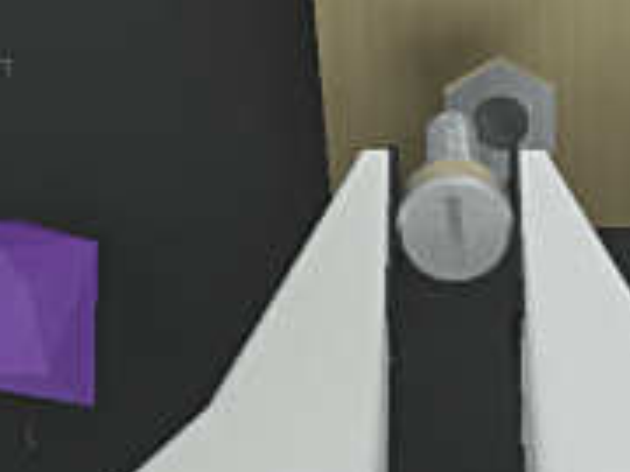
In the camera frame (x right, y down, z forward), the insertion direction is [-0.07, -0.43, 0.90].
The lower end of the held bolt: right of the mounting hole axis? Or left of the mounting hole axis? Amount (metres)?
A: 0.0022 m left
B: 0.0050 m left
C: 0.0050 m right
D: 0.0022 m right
B
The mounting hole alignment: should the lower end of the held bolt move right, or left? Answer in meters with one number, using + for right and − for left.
0.0050
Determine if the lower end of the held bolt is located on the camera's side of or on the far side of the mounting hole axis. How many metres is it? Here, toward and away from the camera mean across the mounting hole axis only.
0.0006 m to the camera's side
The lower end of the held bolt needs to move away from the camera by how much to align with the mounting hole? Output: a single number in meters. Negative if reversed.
0.0006
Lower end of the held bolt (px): [450, 135]
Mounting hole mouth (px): [500, 123]
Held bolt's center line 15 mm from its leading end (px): [453, 196]
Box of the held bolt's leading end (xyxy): [425, 112, 475, 158]
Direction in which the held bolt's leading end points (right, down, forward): [-0.09, -0.43, 0.90]
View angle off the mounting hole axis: 20°
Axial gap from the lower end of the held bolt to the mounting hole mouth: 0.0044 m
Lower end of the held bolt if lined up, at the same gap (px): [502, 138]
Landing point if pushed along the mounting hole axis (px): [450, 120]
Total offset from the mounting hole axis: 0.0050 m
